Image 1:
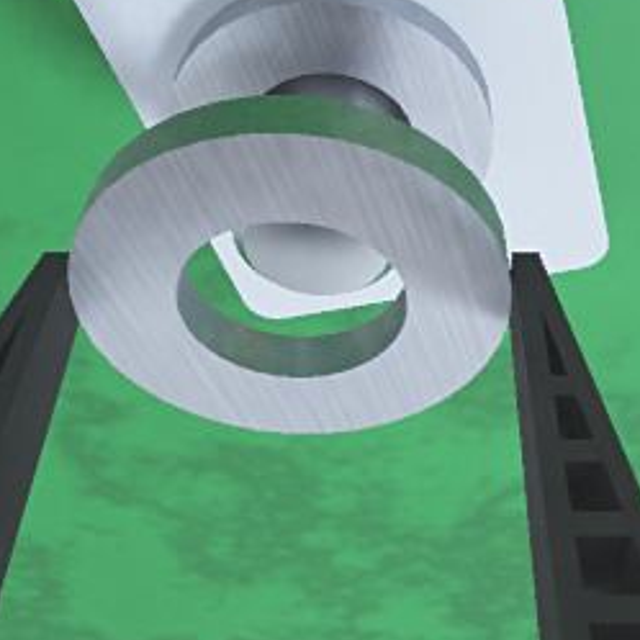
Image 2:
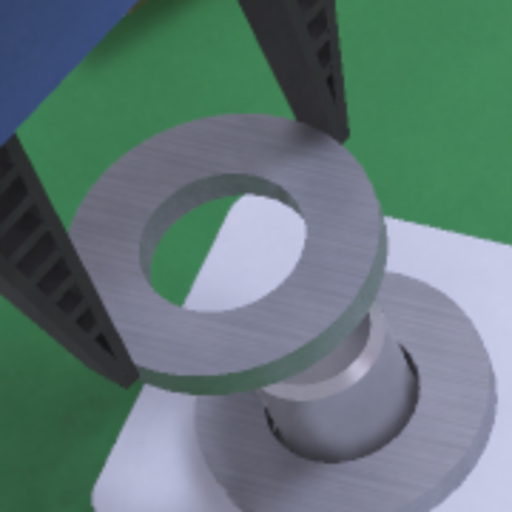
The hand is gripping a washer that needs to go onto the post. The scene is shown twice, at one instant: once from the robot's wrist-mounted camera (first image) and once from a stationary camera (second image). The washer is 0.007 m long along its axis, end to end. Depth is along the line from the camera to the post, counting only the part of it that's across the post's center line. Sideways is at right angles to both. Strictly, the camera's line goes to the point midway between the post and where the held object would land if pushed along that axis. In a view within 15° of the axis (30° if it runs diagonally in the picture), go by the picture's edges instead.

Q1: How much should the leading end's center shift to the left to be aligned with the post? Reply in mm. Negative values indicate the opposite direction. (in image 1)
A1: -2.3

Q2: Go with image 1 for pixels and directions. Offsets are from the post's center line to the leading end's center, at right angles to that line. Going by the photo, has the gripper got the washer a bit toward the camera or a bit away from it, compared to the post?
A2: A bit toward the camera, 11.1 mm.

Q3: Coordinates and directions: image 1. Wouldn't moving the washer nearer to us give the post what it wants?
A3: No

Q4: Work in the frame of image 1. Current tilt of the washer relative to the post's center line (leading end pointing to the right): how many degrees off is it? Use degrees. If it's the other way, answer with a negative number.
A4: -1
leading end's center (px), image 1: (296, 264)
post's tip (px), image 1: (316, 245)
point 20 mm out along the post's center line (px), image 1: (302, 354)
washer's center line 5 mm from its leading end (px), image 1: (293, 293)
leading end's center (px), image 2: (232, 263)
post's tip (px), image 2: (309, 331)
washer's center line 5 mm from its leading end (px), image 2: (225, 247)
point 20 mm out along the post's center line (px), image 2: (279, 274)
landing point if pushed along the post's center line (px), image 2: (256, 305)
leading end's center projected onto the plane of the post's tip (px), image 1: (308, 186)
